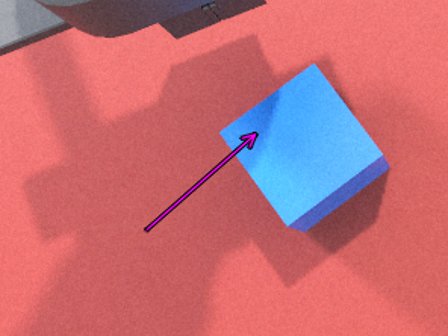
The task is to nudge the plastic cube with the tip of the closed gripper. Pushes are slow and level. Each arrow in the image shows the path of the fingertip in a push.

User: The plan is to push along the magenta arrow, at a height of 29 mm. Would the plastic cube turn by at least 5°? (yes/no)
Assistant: yes
